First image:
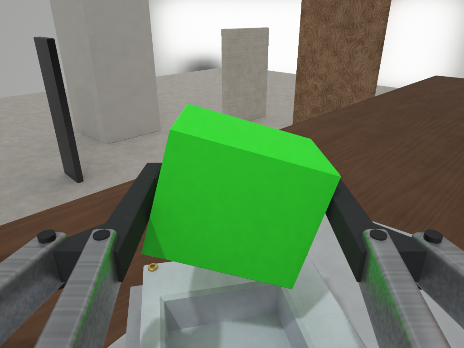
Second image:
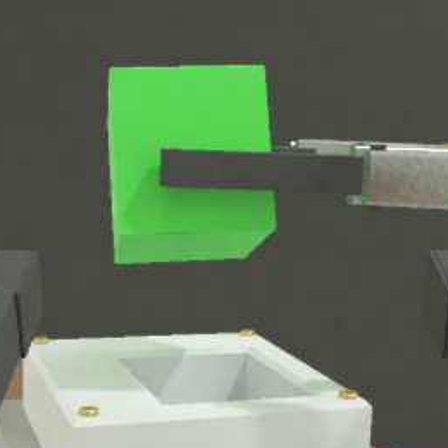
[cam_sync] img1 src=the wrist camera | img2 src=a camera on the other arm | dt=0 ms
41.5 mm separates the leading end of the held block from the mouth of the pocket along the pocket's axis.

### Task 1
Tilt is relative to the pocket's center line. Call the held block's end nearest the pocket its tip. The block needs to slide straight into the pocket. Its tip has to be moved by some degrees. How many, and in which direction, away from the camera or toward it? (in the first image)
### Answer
3 degrees, away from the camera.

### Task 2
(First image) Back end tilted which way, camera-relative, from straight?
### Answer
Away from the camera.

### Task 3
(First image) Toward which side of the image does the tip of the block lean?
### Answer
Left

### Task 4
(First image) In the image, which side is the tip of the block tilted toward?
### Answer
Left

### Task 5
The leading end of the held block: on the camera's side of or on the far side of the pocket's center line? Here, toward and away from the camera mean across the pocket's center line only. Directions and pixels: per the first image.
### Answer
far side

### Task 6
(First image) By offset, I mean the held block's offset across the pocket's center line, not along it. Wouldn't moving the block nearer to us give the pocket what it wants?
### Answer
Yes

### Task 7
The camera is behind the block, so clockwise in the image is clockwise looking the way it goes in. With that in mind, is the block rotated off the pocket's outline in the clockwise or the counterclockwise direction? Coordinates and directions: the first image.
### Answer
It's rotated off in the clockwise direction.

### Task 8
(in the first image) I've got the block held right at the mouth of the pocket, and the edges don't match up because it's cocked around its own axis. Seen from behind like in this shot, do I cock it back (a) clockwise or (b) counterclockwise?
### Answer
b
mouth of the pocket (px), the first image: (232, 326)
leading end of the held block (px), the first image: (220, 239)
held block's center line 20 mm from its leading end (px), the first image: (232, 200)
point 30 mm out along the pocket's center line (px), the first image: (232, 275)
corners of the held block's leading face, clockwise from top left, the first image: (164, 201), (276, 229), (290, 288), (143, 254)
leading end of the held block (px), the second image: (188, 248)
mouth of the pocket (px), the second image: (211, 371)
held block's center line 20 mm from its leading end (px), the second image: (184, 186)
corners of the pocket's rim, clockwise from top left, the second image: (118, 352), (247, 347), (318, 393), (167, 403)
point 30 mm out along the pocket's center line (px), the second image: (215, 282)
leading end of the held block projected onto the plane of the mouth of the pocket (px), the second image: (184, 376)
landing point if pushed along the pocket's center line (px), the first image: (221, 310)

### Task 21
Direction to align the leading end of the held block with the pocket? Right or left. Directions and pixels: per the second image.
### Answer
right

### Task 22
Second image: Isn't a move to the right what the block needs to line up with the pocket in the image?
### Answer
Yes
